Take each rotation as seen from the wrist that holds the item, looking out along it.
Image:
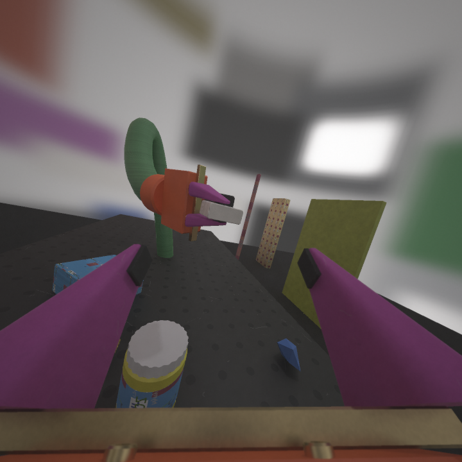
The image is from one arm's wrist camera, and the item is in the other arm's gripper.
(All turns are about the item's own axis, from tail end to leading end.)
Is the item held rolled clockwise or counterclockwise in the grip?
counterclockwise
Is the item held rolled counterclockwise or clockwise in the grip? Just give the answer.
counterclockwise
